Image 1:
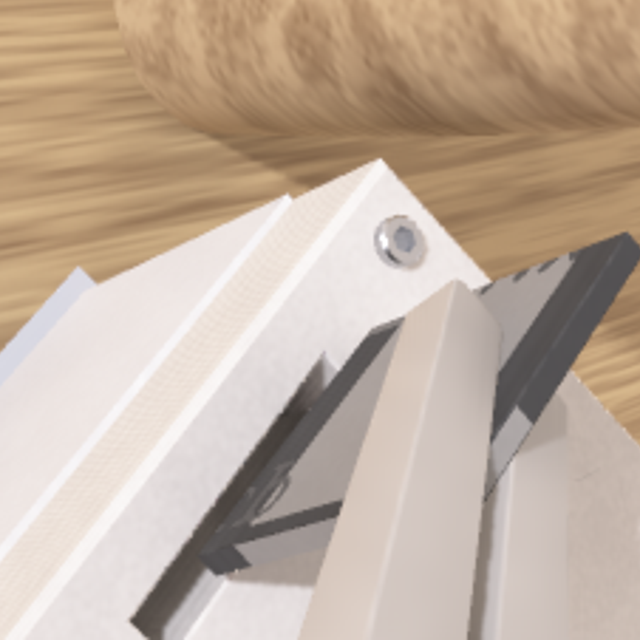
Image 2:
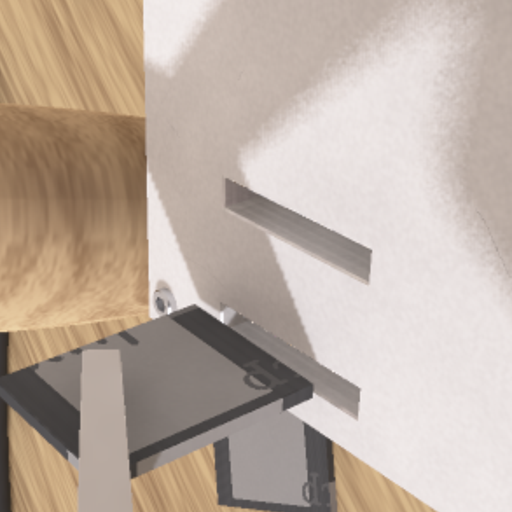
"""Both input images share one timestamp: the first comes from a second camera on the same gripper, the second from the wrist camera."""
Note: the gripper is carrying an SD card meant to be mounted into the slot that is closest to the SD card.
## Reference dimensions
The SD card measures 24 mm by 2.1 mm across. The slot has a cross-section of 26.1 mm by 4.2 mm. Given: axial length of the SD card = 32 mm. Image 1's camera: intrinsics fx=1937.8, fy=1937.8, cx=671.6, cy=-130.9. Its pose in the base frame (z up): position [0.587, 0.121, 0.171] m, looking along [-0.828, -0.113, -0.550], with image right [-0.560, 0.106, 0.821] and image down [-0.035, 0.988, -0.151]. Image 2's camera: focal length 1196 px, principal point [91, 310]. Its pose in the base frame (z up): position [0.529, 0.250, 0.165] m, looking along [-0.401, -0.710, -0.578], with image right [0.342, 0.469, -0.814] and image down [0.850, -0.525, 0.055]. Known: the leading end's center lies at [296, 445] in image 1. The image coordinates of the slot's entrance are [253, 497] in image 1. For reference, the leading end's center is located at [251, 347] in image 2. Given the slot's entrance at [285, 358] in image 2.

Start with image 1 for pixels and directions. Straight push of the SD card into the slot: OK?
No. Move the SD card 2.8 mm down in the image and 3.8 mm closer to the camera. Then push it straight in.
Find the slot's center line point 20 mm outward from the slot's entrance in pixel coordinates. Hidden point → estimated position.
[408, 450]
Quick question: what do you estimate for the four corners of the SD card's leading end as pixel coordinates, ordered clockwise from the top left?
[370, 328], [386, 346], [214, 576], [195, 556]
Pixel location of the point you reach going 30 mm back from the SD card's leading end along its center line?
[542, 364]
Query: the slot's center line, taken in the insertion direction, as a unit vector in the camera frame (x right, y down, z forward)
[-0.68, 0.37, 0.63]
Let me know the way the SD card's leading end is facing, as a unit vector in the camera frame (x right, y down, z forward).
[-0.68, 0.37, 0.63]
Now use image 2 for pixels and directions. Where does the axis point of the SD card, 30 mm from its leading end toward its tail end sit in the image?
[58, 427]
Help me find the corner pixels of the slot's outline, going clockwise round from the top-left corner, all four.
[221, 304], [358, 389], [356, 417], [221, 331]
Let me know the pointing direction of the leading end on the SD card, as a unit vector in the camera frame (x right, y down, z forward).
[0.83, -0.30, 0.46]
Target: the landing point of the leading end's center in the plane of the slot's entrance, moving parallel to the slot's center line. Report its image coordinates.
[261, 344]
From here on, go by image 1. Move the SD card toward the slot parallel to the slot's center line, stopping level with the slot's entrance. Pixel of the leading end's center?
[285, 449]
